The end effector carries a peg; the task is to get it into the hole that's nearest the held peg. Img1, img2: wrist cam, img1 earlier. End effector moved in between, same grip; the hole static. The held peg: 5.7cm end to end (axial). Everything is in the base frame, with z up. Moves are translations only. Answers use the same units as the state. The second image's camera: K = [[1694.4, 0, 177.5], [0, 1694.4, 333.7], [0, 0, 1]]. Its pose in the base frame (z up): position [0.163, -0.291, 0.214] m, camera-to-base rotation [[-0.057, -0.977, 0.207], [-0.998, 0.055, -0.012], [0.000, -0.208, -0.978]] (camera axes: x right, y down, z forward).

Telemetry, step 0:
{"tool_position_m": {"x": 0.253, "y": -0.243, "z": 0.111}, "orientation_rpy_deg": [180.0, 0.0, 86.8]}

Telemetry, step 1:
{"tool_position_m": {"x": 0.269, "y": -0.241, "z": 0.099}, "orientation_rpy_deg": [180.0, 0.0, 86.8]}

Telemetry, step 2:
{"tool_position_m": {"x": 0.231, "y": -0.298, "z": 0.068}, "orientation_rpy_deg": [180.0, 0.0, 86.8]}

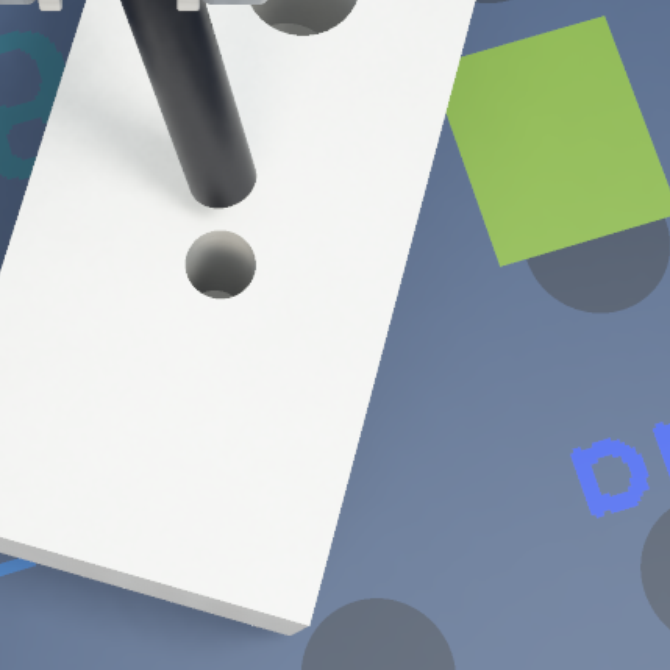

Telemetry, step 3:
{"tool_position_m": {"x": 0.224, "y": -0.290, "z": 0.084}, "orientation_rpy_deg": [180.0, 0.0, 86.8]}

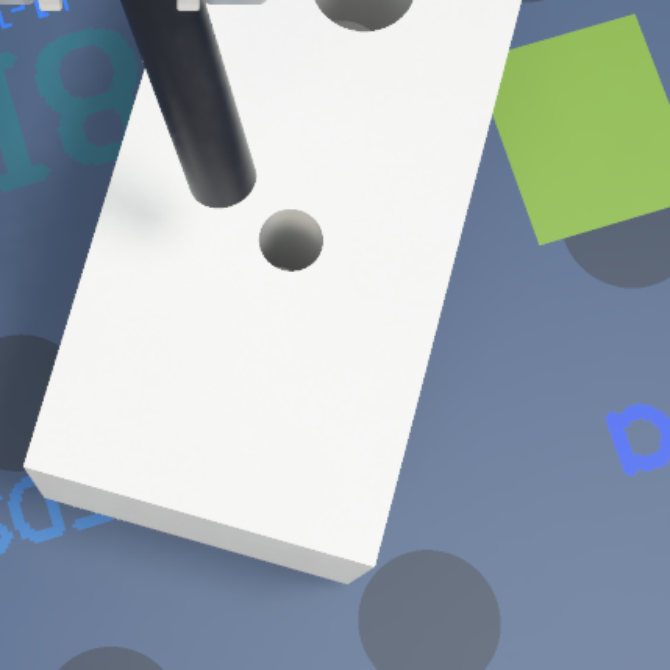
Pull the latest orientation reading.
[180.0, 0.0, 86.8]
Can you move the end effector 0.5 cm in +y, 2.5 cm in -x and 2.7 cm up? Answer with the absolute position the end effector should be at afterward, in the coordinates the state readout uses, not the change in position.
{"x": 0.199, "y": -0.285, "z": 0.111}
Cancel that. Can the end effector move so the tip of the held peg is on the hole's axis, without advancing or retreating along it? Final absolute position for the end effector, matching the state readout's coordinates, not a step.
{"x": 0.223, "y": -0.298, "z": 0.084}
